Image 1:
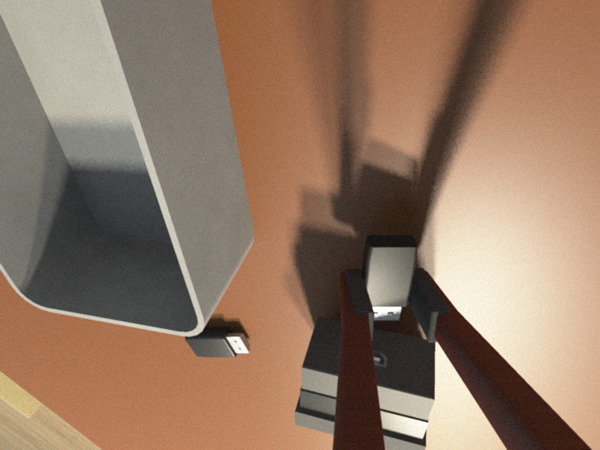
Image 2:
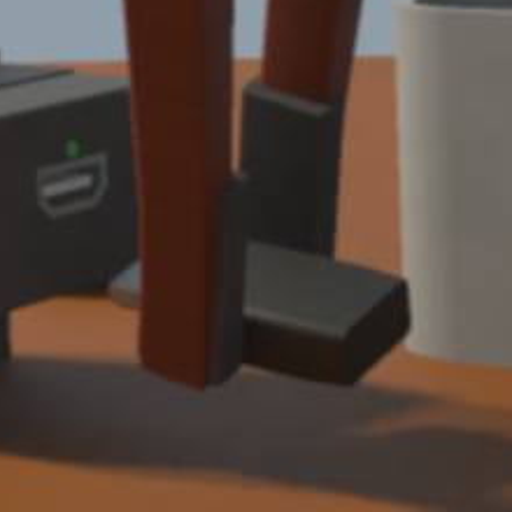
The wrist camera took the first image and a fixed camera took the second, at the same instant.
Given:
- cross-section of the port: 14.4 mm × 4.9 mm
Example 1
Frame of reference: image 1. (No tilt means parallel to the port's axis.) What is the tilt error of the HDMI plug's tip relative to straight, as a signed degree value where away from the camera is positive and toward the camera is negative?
-6°
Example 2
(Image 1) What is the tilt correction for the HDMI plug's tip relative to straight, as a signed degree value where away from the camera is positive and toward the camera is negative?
+6°
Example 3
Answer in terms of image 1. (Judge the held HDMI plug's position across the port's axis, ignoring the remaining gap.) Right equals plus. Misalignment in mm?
3.0 mm
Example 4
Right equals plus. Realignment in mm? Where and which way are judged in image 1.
-3.0 mm
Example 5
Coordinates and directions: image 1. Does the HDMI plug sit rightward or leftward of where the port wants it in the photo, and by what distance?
Rightward, 3.0 mm
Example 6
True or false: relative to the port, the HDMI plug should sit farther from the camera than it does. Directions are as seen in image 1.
False
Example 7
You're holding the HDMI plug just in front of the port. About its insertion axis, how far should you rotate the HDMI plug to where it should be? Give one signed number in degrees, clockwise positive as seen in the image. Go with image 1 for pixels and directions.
+16°
